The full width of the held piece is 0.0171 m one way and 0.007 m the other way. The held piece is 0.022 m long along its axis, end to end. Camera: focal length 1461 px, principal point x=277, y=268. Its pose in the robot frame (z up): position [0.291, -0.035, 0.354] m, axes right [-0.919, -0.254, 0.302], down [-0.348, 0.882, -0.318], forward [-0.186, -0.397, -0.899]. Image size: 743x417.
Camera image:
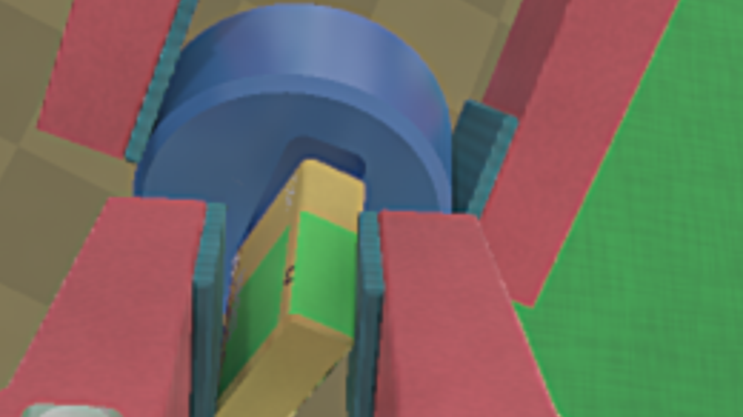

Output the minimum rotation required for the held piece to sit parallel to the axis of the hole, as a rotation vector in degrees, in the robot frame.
[4, 1, -2]
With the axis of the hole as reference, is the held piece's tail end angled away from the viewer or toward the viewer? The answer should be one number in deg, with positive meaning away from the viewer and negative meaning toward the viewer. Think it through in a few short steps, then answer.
Leading end at x=297, y=221
20 mm back along its center line: x=281, y=365
If it were straight, that would be at x=281, y=352
The difference has a component of 12.9 px away from the viewer
At about 7.85 px/mm, that's 12.9 / 7.85 = 1.6 mm
Its tail end leans asin(1.6 / 20) = 5° that way, so its leading end points toward the viewer
Answer: +5
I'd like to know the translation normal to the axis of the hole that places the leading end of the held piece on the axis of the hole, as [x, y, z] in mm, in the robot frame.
[-1.6, 2.2, -4.2]
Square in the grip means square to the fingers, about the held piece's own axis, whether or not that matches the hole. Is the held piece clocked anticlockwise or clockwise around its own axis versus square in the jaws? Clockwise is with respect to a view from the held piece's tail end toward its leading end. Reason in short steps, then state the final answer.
Across its leading end, its midline runs from x=272, y=209 to x=323, y=232
Square in the fingers, that would run from x=269, y=218 to x=326, y=223
So it's rolled about 26° clockwise
Answer: clockwise
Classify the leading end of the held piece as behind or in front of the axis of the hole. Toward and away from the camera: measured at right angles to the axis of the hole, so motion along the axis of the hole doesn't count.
in front
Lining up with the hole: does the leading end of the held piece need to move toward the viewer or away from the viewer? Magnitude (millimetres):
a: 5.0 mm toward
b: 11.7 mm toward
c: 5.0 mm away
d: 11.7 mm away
c
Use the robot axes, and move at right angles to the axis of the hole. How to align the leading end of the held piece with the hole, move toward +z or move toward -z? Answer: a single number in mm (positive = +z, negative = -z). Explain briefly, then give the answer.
Move to the right ≈ 0.1 mm, along [-0.95, -0.14, 0.27]
Move away from the viewer ≈ 5.0 mm, along [-0.31, 0.44, -0.84]
z: 0.1 × 0.27 + 5.0 × -0.84 = -4.2 mm
Answer: -4.2
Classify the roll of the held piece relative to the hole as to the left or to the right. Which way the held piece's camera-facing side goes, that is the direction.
right
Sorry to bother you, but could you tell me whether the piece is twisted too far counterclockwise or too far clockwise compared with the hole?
Clockwise
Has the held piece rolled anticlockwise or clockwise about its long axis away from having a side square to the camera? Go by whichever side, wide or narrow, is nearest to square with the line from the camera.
clockwise
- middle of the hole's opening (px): x=300, y=210
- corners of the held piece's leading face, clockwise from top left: x=309, y=158, x=361, y=182, x=287, y=279, x=237, y=257
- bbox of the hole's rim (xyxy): [231, 130, 372, 284]
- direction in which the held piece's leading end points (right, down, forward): [0.09, -0.69, 0.71]
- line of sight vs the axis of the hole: 37°
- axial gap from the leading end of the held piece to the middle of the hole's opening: 8.3 mm
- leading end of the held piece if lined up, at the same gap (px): x=294, y=258
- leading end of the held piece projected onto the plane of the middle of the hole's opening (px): x=303, y=174
